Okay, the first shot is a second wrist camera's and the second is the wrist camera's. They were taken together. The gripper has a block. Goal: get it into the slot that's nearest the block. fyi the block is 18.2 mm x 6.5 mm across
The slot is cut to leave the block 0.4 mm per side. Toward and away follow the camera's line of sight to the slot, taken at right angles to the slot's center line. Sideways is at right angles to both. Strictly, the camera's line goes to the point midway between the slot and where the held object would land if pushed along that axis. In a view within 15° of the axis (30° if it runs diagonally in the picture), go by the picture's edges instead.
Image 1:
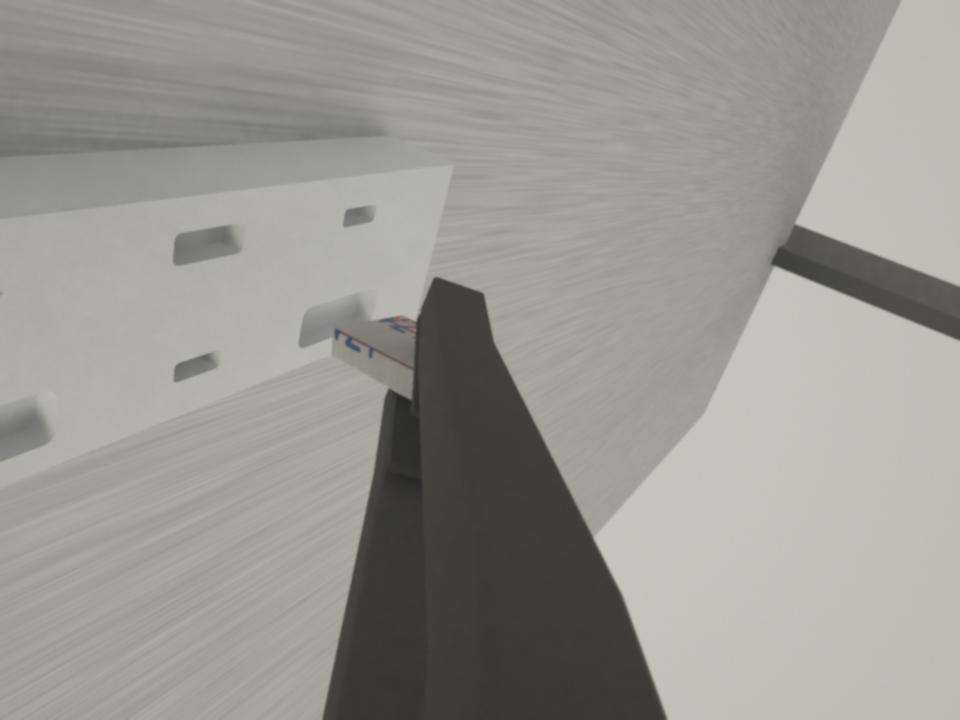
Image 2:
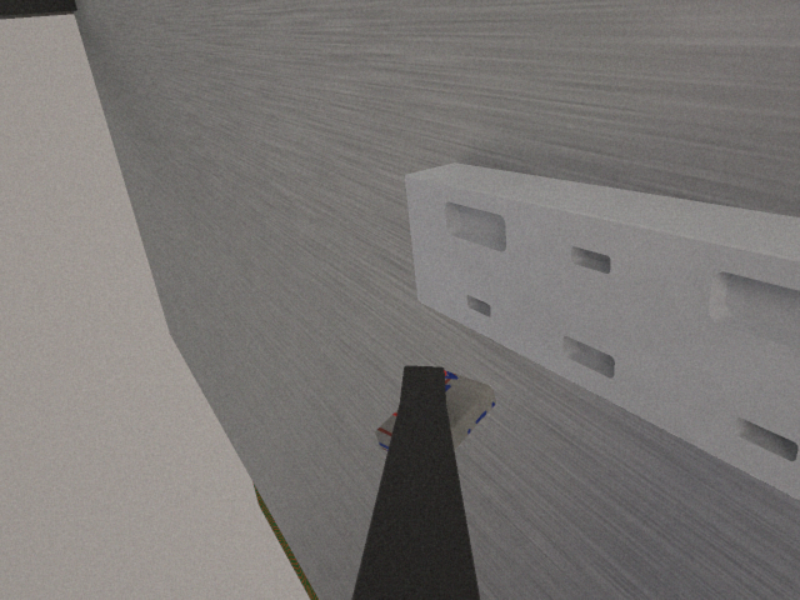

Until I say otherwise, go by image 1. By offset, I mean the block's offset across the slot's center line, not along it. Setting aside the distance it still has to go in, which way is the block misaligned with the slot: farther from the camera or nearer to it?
Farther
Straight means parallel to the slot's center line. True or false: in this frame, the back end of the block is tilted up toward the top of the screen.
True
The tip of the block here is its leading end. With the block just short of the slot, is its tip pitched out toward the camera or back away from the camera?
Back away from the camera
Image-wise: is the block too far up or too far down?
Too far down
